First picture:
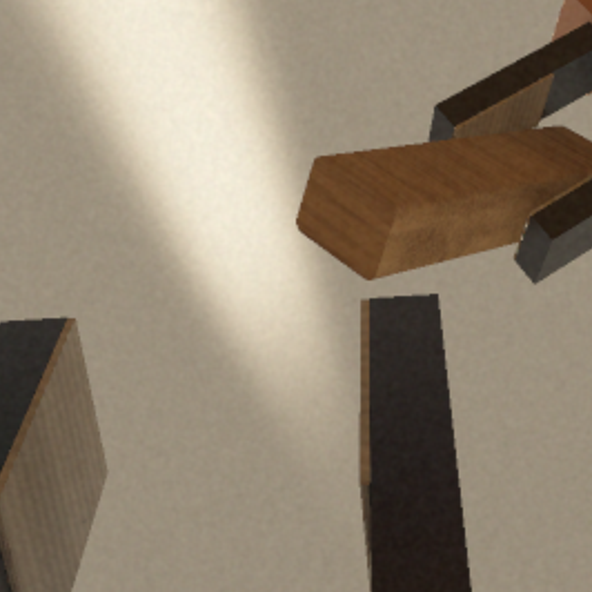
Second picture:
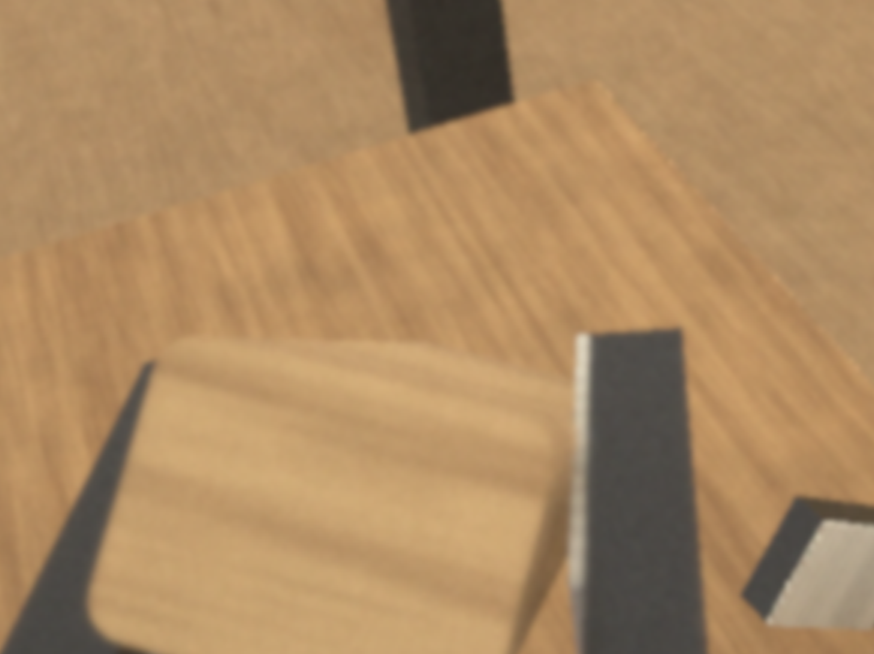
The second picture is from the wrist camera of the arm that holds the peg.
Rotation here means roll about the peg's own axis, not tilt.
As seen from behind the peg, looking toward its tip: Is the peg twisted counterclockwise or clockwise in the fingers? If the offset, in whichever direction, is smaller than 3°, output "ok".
Clockwise
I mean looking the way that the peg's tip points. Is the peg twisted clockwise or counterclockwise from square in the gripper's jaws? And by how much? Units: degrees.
Clockwise, 18°
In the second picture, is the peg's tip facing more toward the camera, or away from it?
Away
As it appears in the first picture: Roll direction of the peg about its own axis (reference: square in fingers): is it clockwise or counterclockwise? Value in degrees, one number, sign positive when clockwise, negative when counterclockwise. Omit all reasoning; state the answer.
-18
